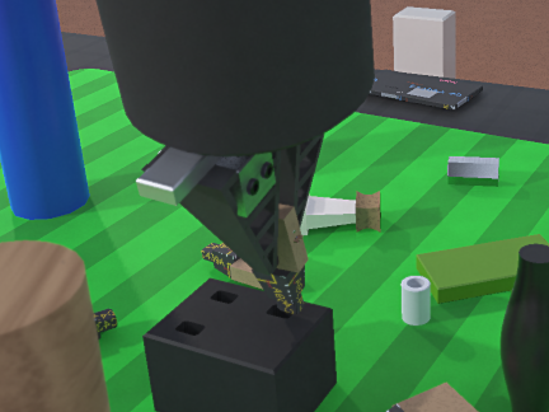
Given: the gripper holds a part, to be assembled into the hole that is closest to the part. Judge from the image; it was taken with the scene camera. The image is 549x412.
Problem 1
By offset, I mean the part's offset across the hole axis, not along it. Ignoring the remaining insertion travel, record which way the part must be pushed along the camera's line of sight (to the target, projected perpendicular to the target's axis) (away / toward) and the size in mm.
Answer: Away, 2 mm

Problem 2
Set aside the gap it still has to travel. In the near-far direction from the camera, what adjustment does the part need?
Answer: Move it farther from the camera.

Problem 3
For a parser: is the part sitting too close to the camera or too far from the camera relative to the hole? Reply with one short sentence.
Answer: It is too close to the camera.

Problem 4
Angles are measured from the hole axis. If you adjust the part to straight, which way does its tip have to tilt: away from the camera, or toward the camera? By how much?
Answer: Toward the camera, 8.5 degrees

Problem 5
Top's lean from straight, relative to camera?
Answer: 8.5° toward the camera.

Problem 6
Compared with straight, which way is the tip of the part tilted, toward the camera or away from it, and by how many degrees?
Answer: Away from the camera, 8.5°

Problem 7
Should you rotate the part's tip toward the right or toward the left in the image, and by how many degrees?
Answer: Toward the left, 9.0°

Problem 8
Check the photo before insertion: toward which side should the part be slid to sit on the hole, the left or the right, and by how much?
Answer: The left, 4 mm
